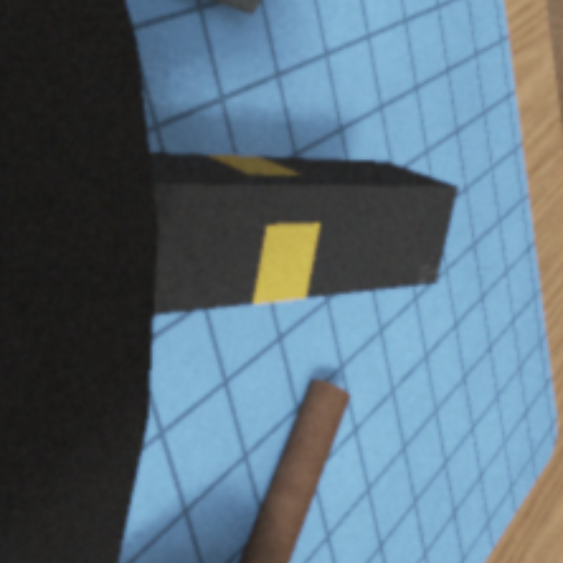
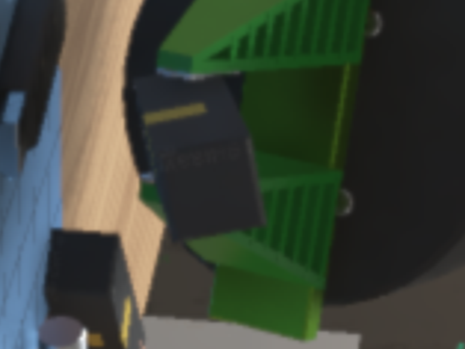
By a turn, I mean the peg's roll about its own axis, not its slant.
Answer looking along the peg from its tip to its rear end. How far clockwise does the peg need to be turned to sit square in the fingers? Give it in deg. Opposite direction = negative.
19

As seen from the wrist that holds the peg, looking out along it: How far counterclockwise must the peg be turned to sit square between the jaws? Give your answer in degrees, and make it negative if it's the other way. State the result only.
19

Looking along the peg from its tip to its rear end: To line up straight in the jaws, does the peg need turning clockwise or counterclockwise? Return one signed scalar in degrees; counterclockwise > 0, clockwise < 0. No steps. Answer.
-19

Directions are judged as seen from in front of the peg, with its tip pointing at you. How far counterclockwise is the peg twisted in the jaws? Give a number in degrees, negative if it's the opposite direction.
19
